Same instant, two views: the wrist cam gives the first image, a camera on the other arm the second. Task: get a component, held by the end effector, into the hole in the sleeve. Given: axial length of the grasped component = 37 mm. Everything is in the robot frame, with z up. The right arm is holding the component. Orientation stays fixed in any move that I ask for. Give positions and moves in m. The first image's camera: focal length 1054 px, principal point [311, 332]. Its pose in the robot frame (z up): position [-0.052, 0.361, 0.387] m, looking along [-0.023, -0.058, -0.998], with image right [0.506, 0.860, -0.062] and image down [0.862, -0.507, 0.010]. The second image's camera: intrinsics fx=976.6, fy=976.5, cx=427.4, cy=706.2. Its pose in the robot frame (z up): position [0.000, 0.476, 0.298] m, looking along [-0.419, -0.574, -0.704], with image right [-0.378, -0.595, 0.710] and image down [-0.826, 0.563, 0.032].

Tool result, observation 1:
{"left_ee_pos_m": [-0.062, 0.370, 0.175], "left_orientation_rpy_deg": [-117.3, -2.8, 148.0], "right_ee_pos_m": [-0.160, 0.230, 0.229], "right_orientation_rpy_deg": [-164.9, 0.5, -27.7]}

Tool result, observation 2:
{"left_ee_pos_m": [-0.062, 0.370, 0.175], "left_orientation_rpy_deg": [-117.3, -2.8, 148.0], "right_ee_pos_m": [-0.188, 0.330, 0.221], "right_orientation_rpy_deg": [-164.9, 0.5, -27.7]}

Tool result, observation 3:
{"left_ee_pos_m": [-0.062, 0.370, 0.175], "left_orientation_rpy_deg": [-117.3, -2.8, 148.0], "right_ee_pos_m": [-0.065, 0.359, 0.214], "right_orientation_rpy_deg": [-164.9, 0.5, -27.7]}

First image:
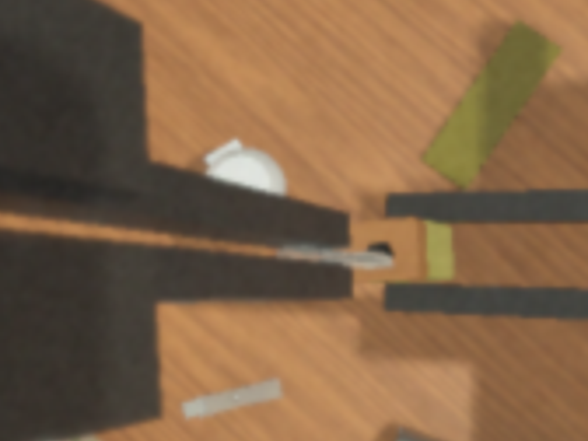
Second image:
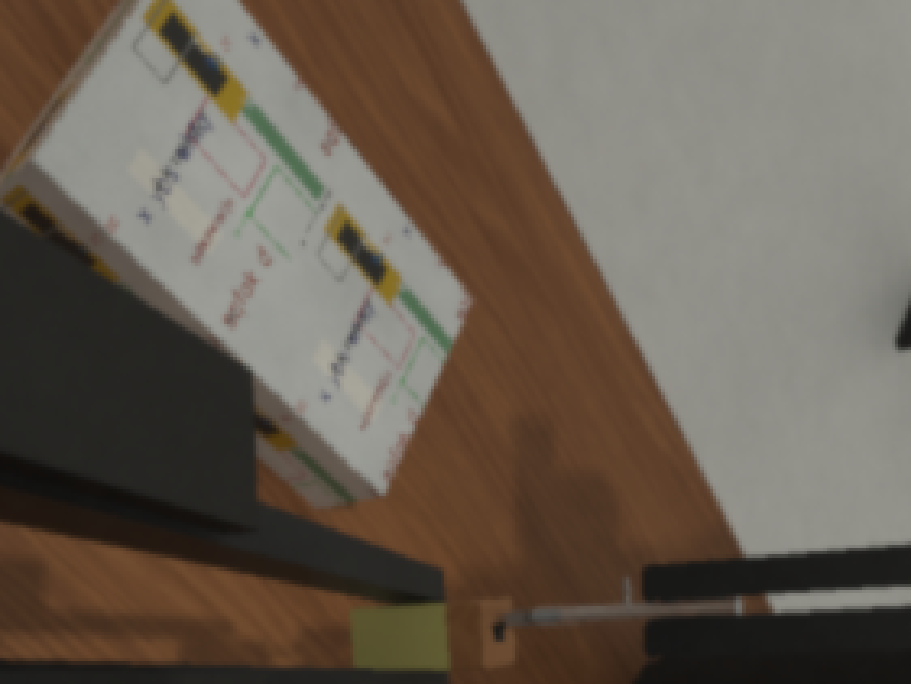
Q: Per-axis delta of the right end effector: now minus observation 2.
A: [0.123, 0.029, -0.007]
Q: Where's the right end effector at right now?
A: [-0.065, 0.359, 0.214]
